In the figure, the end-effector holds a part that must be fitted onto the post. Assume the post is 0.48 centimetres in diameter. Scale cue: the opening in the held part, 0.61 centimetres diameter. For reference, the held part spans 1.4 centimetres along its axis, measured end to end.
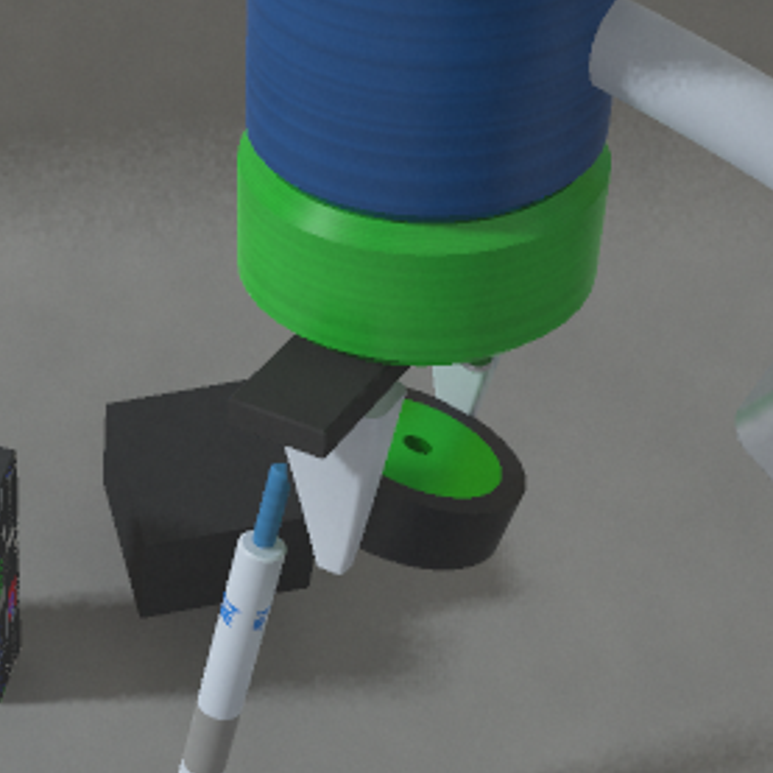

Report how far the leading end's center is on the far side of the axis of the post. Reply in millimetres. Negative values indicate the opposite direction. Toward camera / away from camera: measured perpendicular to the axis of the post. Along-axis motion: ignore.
-6.6

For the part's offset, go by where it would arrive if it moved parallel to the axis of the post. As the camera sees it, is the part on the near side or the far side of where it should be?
the near side

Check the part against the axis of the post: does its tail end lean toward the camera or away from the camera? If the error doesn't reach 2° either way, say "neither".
away

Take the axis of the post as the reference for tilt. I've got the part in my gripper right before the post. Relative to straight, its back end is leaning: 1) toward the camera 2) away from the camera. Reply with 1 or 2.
2

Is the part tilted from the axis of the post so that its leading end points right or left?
left
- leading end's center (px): (391, 502)
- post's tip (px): (283, 467)
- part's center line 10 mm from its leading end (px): (410, 460)
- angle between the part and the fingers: 20°
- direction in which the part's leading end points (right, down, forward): [-0.27, 0.78, 0.57]
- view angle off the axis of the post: 53°
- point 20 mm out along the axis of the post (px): (304, 387)
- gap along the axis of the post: 4.0 mm
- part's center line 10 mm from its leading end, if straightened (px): (403, 462)
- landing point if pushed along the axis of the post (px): (386, 518)
